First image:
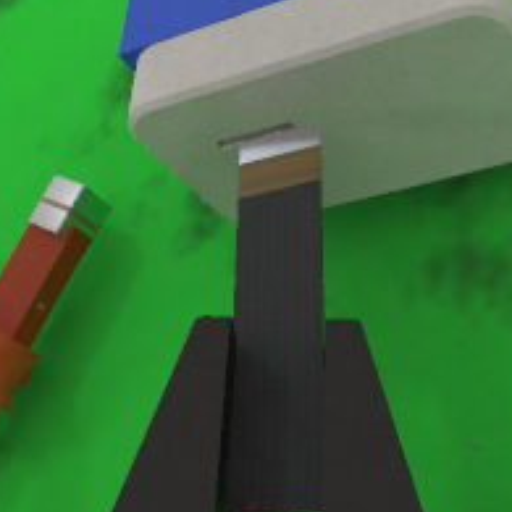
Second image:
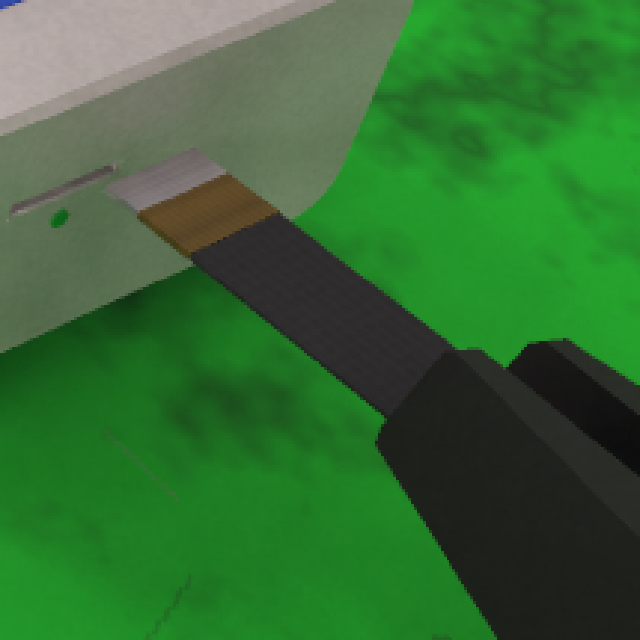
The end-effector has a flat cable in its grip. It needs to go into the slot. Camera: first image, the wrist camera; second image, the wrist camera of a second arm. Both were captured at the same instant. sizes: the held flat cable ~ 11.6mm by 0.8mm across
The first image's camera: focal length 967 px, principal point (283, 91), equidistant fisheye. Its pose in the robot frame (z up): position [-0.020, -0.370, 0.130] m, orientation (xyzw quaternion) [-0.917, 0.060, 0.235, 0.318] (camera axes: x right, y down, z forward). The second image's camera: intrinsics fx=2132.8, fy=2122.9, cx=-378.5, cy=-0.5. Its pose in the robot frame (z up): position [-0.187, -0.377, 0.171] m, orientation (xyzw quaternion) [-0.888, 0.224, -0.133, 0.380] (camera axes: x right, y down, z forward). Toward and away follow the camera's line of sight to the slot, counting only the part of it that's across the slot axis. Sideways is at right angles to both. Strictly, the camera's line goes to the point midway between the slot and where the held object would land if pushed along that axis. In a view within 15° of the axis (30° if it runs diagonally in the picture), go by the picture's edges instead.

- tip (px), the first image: (279, 134)
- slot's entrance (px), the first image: (255, 136)
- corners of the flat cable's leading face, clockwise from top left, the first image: (240, 142), (318, 122), (320, 125), (242, 145)
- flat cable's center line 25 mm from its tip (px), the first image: (278, 287)
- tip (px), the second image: (149, 169)
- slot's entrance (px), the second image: (66, 189)
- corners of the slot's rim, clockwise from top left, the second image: (14, 206), (120, 161), (117, 172), (11, 217)
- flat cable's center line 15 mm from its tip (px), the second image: (279, 270)
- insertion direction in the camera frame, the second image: [-0.50, -0.61, 0.62]
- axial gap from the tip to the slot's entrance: 3 mm
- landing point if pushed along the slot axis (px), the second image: (125, 144)
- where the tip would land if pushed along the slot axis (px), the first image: (280, 114)
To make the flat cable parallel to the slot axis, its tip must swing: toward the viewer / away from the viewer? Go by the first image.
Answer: toward
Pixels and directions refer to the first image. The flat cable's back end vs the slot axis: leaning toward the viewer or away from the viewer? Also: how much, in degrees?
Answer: 6° toward
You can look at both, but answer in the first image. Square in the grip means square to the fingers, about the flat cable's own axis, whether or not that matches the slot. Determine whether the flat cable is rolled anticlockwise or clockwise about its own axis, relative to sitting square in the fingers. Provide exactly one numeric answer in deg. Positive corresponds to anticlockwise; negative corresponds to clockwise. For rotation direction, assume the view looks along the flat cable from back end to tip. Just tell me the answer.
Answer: 20
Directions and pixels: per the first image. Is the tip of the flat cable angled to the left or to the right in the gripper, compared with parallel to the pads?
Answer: left
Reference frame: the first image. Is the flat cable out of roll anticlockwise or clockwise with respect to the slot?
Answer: clockwise
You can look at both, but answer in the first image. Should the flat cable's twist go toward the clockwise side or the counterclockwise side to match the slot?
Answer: counterclockwise
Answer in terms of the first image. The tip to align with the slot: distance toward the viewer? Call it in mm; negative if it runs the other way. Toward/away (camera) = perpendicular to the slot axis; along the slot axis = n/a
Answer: -6
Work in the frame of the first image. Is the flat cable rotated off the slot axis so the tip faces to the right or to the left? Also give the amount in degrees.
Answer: 2° left
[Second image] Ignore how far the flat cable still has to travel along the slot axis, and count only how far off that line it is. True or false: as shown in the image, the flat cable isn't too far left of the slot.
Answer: True
